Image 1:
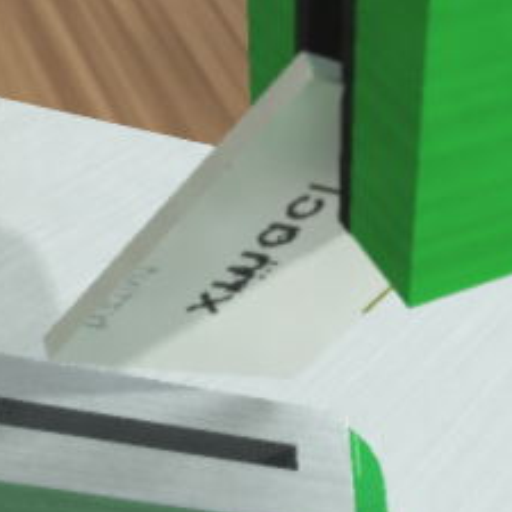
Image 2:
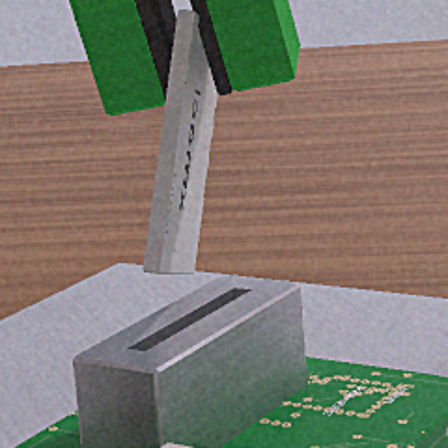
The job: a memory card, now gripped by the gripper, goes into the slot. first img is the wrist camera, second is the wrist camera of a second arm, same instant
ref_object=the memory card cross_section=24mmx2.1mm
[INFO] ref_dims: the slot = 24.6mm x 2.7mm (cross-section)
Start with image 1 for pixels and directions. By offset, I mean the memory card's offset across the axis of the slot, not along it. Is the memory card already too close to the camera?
No
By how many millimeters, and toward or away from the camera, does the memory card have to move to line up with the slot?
3.4 mm toward the camera.
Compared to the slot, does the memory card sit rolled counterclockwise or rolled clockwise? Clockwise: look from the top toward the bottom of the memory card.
counterclockwise
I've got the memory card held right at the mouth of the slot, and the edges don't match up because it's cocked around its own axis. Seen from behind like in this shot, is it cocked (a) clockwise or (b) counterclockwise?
b
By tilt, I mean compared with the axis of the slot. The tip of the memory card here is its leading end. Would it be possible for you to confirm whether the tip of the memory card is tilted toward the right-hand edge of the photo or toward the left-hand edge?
It is tilted toward the left-hand edge.
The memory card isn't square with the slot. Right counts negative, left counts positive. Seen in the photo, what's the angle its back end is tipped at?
-20°
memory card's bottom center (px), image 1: [176, 361]
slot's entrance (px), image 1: [150, 434]
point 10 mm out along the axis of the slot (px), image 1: [180, 350]
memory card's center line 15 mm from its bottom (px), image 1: [288, 250]
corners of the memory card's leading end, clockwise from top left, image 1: [41, 339], [283, 360], [291, 380], [47, 363]
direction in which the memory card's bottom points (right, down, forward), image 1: [-0.64, 0.60, 0.49]
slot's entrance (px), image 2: [192, 317]
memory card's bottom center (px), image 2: [169, 273]
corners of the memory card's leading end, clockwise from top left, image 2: [142, 272], [178, 272], [194, 274], [159, 274]
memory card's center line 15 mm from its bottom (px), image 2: [185, 155]
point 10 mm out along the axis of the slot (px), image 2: [185, 240]
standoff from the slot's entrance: 5.2 mm
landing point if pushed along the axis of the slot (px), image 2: [173, 313]
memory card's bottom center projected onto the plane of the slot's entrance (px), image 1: [160, 404]
